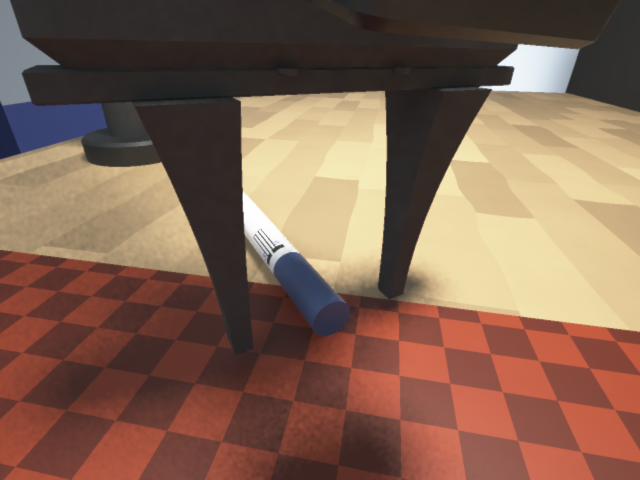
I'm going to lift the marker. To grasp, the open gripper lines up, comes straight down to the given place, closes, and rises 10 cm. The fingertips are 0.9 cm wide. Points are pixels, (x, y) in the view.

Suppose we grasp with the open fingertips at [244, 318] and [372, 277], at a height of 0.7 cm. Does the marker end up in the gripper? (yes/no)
yes
